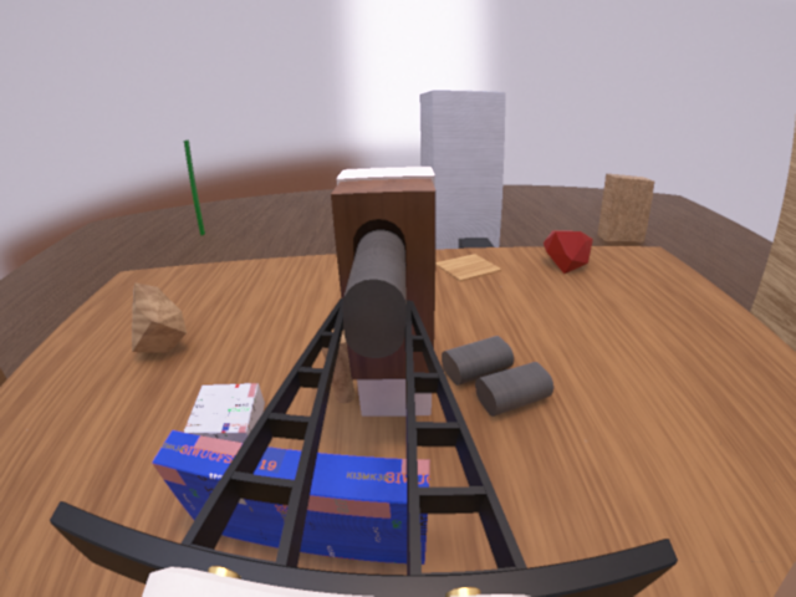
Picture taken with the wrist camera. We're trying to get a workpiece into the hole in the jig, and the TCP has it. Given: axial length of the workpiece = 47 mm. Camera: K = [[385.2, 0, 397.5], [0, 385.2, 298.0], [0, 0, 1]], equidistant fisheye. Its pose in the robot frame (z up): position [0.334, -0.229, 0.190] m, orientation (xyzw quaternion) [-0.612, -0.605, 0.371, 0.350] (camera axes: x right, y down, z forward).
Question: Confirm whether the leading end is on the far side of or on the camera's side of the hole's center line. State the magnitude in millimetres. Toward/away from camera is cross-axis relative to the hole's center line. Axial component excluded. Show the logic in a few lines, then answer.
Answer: Leading end at (380, 263), hole at (379, 255)
Gap along the axis ≈ 2.1 mm
Pushed straight in, it lands at (381, 261)
Its miss has a component of 6.5 px away from the camera
Scale that way ≈ 2.1 px/mm
Offset = 6.5 / 2.1 = 3.1 mm
=> Far side, 3.1 mm
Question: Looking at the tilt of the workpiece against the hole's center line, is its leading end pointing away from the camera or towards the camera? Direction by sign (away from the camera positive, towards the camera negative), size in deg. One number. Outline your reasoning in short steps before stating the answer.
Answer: Leading end at (380, 263)
30 mm back along its center line: (377, 296)
If it were straight, that would be at (377, 296)
The difference has a component of 0.0 px away from the camera
At about 2.4 px/mm, that's 0.0 / 2.4 = 0.0 mm
Its back end leans asin(0.0 / 30) = 0° that way
=> 0
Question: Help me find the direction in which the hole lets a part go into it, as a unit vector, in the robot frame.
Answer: [-1.00, 0.00, 0.00]
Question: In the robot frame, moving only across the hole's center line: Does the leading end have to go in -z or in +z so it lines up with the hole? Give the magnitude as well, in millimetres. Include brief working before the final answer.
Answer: Move right ≈ -0.9 mm, along [0.00, 0.99, -0.16]
Move away from the camera ≈ -3.1 mm, along [0.00, -0.16, -0.99]
z: -0.9 × -0.16 + -3.1 × -0.99 = 3.2 mm
=> +z, 3.2 mm
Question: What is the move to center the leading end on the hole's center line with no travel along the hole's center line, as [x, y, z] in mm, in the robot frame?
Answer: [0.0, -0.3, 3.2]
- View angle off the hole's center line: 22°
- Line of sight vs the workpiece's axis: 24°
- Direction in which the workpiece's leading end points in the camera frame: [0.01, -0.48, 0.88]
